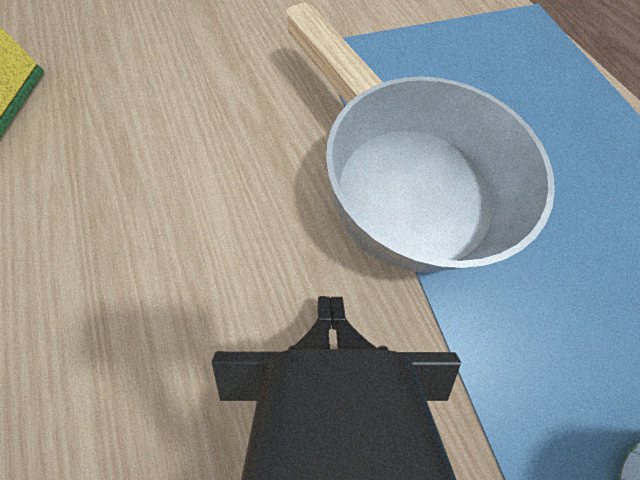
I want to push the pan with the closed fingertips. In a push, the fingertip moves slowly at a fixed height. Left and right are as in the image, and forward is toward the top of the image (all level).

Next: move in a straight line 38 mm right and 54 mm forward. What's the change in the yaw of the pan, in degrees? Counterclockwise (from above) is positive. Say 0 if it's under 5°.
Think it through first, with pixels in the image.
The push goes from (330, 301) to (386, 218).
In the image, it goes mostly up.
The center of mass is at (414, 174).
The push's line passes through the center of mass.
Pushing up, through the center of mass, slides it with almost no turn.
Answer: 0
